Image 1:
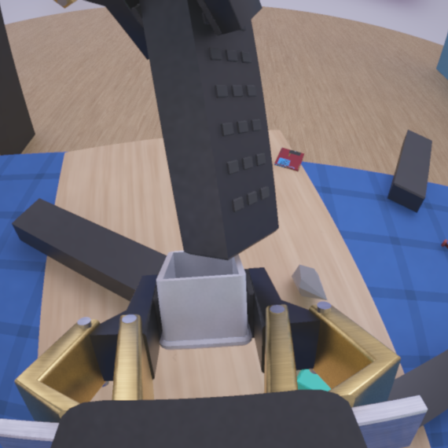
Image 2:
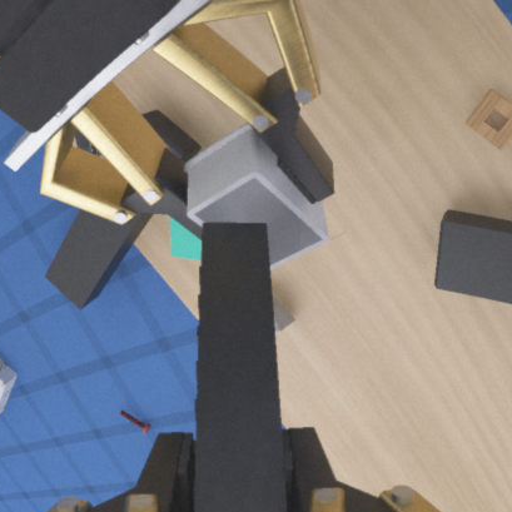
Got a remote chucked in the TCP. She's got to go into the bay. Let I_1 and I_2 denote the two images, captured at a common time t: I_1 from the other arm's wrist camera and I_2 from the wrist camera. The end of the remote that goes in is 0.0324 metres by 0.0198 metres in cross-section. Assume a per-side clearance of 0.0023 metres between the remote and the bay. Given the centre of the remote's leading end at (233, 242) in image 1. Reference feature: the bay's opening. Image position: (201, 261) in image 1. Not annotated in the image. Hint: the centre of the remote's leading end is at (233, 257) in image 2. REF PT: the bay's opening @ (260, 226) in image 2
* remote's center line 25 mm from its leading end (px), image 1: (224, 175)
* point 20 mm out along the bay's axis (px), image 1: (197, 207)
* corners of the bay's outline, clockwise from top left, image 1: (173, 252), (231, 248), (239, 274), (162, 279)
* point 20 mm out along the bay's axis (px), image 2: (263, 274)
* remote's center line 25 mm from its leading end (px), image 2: (234, 312)
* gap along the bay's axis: 6.1 mm
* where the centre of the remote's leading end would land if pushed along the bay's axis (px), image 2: (233, 243)
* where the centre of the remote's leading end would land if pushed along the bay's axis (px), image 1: (234, 258)
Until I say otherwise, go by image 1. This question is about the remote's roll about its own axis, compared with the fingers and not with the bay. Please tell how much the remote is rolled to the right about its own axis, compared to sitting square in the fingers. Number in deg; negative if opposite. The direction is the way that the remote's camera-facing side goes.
-4
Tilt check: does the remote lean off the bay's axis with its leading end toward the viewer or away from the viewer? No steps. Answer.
away
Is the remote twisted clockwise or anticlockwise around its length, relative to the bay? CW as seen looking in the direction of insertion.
clockwise
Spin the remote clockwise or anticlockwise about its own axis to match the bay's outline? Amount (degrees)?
41° anticlockwise
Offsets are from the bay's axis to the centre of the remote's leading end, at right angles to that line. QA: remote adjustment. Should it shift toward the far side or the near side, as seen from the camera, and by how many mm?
Near side, 1.0 mm
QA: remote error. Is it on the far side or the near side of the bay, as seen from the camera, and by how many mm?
Far side, 1.0 mm
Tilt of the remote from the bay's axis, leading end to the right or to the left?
right
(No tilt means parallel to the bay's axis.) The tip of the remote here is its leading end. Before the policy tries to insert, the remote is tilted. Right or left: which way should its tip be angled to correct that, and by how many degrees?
Left, 5 degrees
